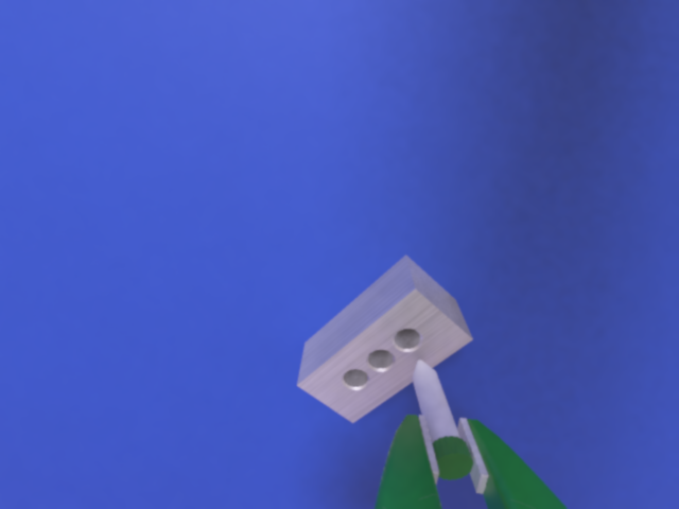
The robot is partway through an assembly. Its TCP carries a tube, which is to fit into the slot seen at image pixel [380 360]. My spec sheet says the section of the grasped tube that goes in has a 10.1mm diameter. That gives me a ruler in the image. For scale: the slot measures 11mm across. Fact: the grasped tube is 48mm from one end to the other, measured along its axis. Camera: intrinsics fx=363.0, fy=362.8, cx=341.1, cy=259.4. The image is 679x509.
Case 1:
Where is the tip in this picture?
(419, 362)
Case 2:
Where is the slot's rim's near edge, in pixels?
(379, 351)
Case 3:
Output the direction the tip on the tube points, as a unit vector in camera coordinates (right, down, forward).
[-0.02, -0.41, 0.91]
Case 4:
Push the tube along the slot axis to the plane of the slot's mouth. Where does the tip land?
(419, 360)
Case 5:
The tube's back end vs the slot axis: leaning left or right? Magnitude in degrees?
4° right
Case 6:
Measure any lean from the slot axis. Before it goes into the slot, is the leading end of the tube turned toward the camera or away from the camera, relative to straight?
away
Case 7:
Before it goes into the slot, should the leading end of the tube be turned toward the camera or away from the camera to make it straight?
toward
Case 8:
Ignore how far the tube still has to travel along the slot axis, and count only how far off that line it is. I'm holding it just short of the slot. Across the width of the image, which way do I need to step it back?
To the left.
